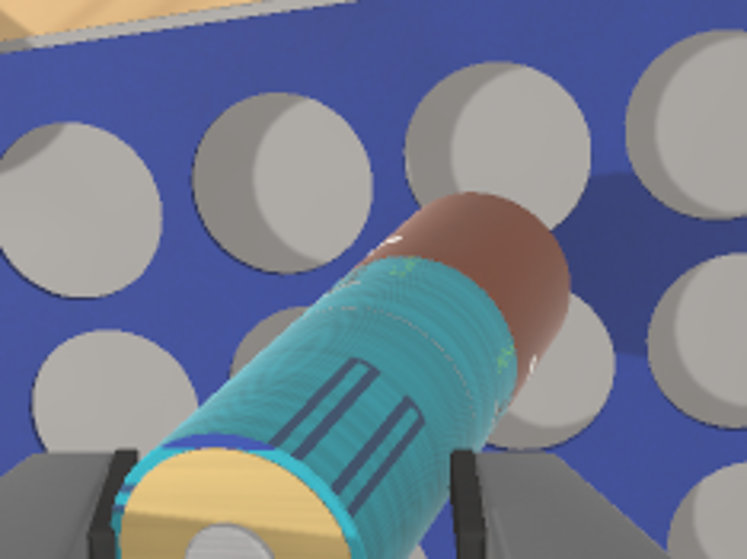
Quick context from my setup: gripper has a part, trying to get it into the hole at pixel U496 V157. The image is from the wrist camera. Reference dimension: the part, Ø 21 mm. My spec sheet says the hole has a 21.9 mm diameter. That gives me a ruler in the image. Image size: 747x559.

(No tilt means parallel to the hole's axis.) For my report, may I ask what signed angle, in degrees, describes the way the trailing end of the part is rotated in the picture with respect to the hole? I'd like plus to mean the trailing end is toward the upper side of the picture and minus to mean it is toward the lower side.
-5°
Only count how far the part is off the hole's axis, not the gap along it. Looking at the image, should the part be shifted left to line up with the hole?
No
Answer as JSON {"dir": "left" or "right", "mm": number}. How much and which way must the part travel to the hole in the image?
{"dir": "right", "mm": 1.3}
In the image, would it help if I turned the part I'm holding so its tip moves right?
No
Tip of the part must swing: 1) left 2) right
1
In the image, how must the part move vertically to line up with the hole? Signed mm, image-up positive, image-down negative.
+11.9 mm
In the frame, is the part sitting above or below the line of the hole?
Below
